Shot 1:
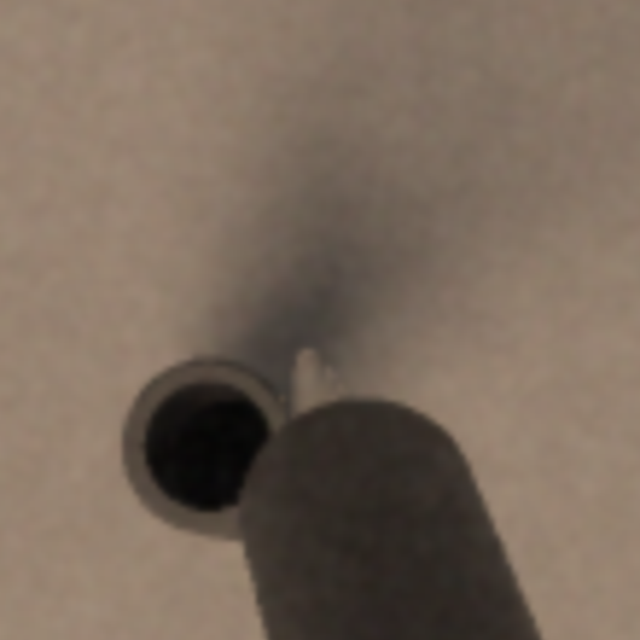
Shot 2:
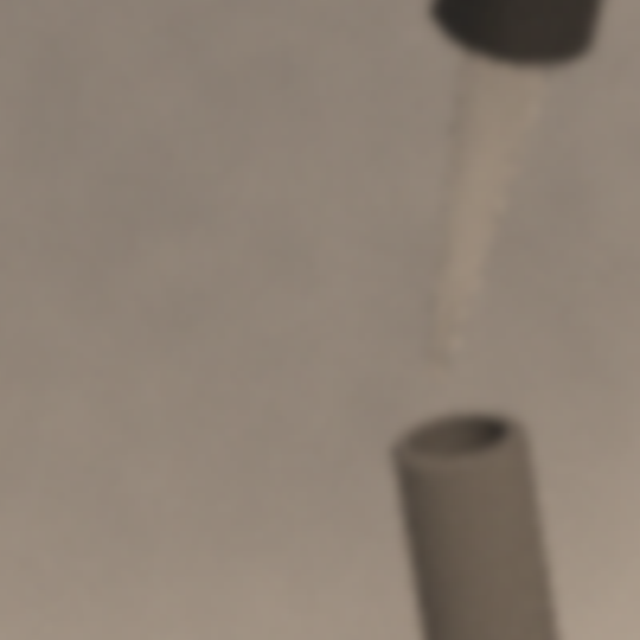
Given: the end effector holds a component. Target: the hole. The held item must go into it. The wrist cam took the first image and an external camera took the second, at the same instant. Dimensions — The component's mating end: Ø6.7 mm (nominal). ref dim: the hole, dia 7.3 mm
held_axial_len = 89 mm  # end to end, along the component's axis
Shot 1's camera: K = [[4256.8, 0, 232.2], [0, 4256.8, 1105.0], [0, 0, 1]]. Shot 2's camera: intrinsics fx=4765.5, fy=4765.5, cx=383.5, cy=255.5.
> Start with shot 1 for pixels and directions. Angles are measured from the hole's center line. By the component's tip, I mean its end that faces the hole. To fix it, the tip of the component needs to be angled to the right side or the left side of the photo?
It needs to be angled to the right side.
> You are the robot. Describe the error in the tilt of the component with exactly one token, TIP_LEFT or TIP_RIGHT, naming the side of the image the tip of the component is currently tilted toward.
TIP_LEFT
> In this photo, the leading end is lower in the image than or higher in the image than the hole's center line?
Higher
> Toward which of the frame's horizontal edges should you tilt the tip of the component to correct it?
Toward the bottom edge
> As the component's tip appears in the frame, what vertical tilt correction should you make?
Tip tilted down
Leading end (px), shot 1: (307, 360)
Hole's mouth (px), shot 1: (208, 446)
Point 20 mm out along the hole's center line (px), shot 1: (188, 433)
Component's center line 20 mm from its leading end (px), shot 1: (343, 468)
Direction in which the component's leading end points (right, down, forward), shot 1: [-0.08, -0.43, 0.90]
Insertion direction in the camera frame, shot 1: [0.05, -0.12, 0.99]
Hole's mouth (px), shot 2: (458, 436)
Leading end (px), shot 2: (433, 378)
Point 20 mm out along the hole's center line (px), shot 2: (416, 173)
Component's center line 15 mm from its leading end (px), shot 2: (475, 189)
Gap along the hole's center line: 1.9 mm
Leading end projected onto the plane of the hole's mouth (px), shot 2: (437, 402)
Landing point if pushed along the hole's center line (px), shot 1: (308, 362)
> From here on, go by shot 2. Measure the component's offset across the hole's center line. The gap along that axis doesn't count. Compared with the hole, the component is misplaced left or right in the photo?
Left
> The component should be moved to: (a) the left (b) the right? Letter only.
b
